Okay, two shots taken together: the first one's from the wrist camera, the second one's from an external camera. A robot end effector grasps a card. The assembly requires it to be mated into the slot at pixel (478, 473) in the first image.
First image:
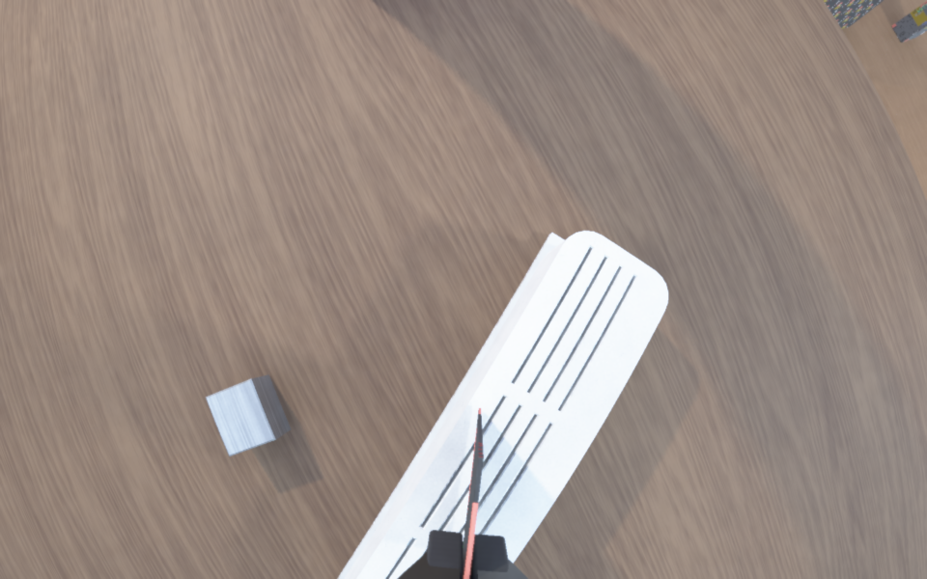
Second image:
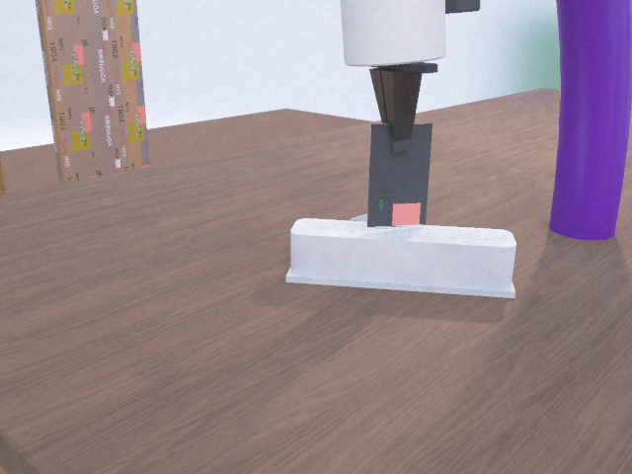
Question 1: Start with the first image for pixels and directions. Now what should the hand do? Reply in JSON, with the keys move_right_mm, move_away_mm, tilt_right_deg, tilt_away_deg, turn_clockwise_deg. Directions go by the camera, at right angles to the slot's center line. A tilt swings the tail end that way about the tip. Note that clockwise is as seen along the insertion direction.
{"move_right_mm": 3.6, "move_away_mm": -2.9, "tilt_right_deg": 4, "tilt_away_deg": 4, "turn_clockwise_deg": 25}
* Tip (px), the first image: (471, 486)
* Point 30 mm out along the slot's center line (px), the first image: (487, 500)
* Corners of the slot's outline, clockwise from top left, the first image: (517, 407), (520, 409), (440, 534), (437, 533)
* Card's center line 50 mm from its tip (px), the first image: (467, 535)
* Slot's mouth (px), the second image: (401, 229)
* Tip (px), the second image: (396, 225)
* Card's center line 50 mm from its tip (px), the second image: (400, 167)
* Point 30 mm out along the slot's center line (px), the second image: (403, 195)
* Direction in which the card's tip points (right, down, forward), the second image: [-0.02, 0.96, 0.26]
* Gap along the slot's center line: 2.9 mm
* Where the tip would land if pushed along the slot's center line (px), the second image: (396, 229)
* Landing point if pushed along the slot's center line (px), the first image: (470, 483)
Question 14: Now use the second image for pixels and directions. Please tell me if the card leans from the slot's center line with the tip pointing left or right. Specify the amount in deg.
0°
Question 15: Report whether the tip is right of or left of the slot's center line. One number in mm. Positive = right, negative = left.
-4.6
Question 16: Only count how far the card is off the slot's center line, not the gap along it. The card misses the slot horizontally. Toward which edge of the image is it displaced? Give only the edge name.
left
